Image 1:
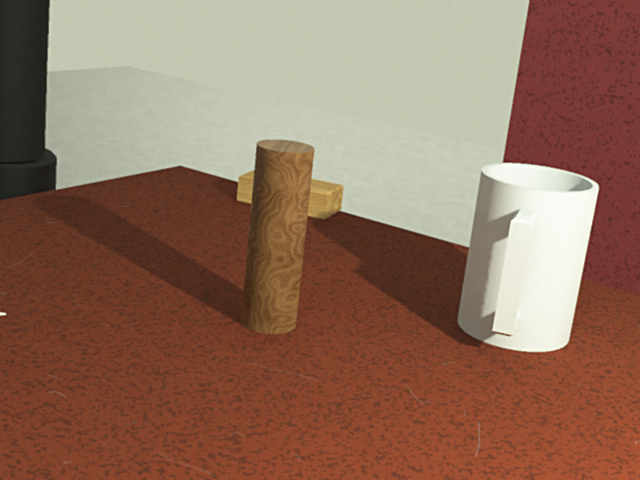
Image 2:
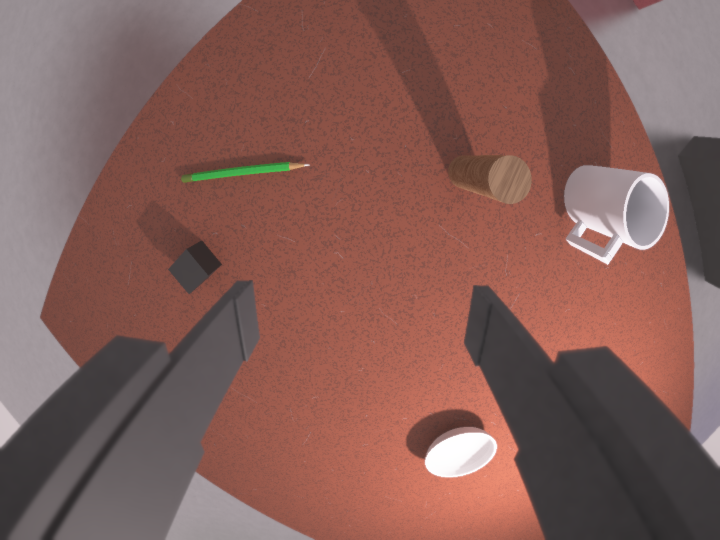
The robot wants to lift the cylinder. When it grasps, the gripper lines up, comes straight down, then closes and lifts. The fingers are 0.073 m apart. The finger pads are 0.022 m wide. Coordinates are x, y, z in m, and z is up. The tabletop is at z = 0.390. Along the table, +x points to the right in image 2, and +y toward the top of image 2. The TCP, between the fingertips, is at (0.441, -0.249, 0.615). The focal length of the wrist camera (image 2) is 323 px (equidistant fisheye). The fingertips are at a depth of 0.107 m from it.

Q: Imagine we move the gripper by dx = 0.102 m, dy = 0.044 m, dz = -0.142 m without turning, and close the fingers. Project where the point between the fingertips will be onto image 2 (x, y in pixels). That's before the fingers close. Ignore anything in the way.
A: (497, 173)

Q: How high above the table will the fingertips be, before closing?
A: 0.082 m

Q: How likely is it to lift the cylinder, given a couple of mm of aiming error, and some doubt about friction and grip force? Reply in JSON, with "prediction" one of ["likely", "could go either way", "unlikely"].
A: {"prediction": "likely"}

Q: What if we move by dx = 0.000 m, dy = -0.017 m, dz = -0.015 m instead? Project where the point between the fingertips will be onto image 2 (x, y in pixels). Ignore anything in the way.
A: (362, 334)

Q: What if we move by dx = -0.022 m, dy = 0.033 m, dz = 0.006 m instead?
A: (285, 219)
